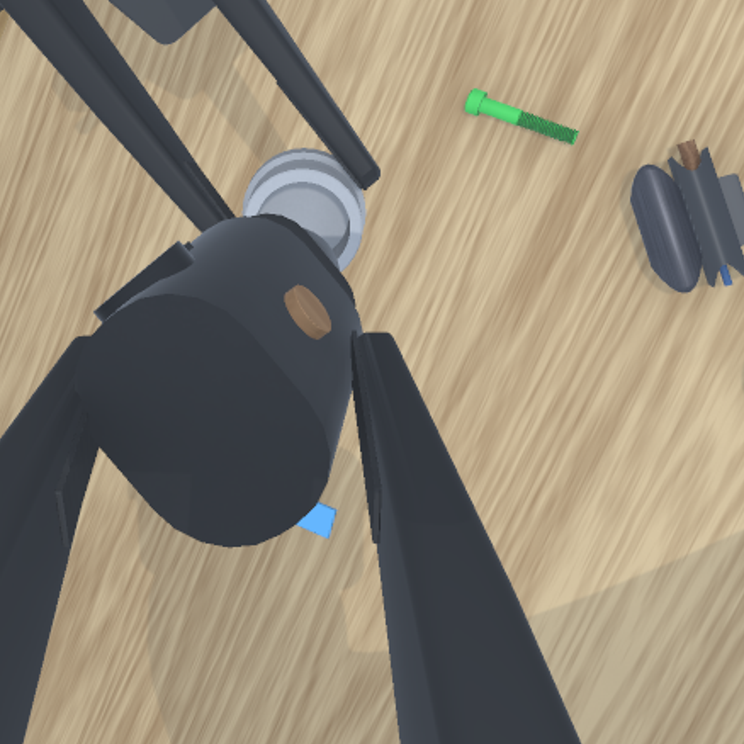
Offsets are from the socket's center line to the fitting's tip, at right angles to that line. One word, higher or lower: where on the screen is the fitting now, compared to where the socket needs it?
lower
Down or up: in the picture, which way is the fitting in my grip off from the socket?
down
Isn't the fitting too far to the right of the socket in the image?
No
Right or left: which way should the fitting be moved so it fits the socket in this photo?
right
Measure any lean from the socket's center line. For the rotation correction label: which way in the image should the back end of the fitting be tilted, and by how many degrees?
Right, 8.5°
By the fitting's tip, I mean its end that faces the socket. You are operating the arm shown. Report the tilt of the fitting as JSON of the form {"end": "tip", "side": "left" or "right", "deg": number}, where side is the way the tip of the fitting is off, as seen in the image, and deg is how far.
{"end": "tip", "side": "right", "deg": 8.5}
